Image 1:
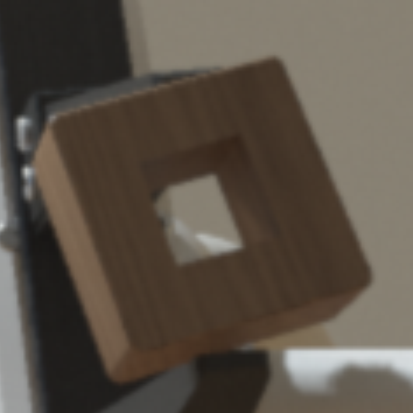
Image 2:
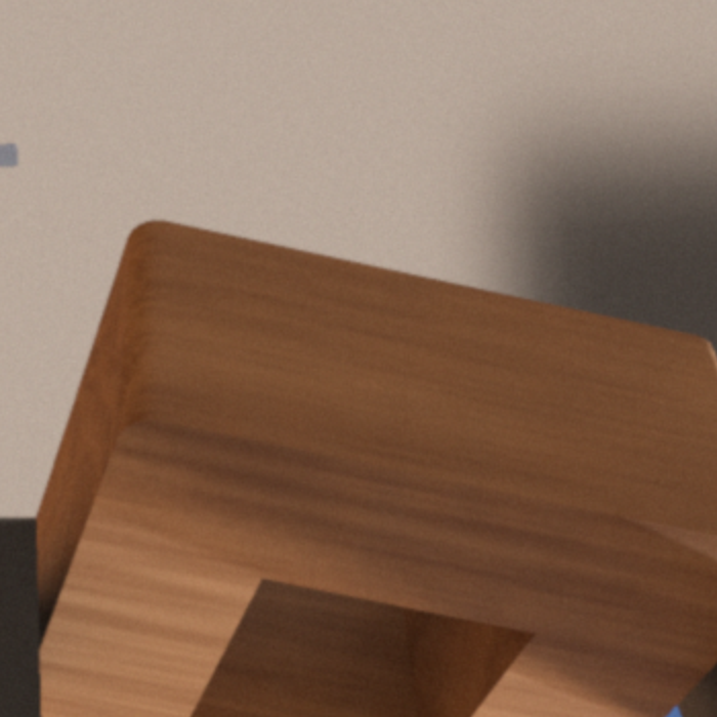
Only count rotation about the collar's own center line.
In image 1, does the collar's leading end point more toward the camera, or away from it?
toward
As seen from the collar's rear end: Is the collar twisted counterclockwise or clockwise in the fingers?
clockwise
